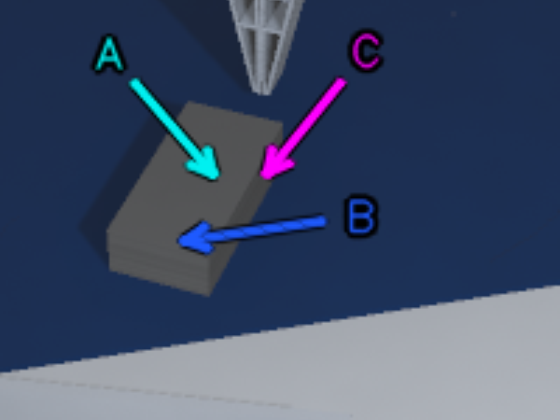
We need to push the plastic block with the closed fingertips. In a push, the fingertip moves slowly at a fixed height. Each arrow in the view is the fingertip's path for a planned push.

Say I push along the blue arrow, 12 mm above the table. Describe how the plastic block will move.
It slides, and turns clockwise by about 25° (seen from above).
